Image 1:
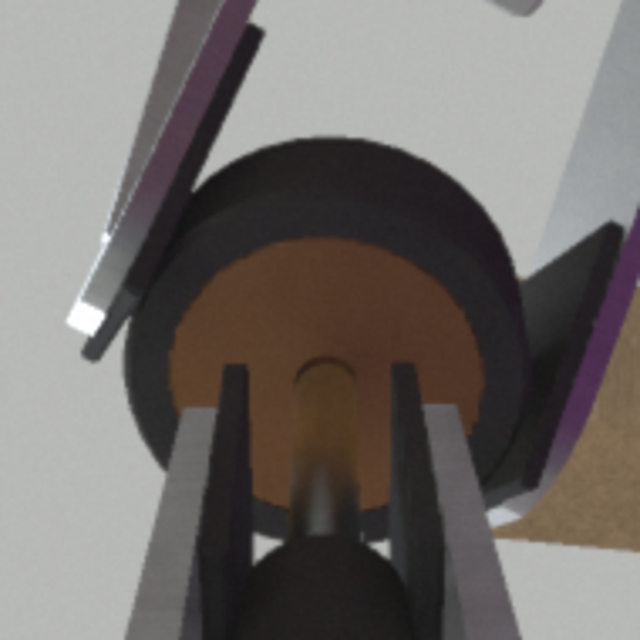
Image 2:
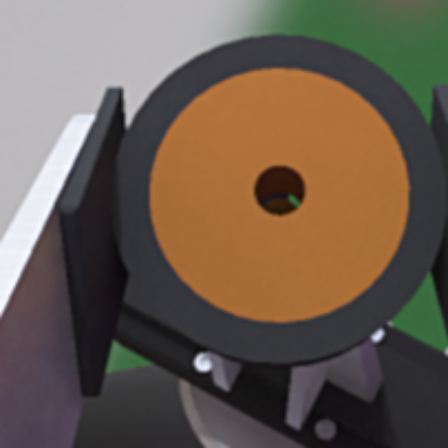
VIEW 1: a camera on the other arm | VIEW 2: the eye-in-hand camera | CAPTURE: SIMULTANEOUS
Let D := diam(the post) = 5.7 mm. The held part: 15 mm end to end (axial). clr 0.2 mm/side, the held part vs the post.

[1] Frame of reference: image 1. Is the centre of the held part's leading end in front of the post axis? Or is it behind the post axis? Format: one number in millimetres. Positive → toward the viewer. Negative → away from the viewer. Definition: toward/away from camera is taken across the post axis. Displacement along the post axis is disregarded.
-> 0.0

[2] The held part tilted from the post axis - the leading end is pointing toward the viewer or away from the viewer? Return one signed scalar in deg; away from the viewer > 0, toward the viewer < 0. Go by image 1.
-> 4.5

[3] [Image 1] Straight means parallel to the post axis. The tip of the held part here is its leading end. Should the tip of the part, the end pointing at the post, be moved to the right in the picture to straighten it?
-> Yes

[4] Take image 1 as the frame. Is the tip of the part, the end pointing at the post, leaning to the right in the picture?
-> No

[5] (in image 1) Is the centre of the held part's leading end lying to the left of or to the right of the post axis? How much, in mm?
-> 0.0 mm

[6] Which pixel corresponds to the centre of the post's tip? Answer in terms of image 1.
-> [326, 391]

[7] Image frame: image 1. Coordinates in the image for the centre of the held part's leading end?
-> [326, 383]

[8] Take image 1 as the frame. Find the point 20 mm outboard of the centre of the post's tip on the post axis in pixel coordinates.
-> [327, 314]

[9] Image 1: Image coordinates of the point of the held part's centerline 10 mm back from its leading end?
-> [331, 336]

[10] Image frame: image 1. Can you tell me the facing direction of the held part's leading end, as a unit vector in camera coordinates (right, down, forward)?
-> [-0.02, 0.49, -0.87]

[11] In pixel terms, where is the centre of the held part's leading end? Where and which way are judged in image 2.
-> [280, 215]

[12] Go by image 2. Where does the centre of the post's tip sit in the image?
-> [280, 219]

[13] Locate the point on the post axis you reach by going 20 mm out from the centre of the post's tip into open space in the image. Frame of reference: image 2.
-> [279, 168]

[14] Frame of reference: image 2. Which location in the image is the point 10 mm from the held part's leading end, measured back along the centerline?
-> [280, 198]

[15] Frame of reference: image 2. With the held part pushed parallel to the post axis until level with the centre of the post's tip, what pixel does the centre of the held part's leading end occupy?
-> [280, 219]

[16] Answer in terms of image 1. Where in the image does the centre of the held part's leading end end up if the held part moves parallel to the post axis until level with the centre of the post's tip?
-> [326, 391]
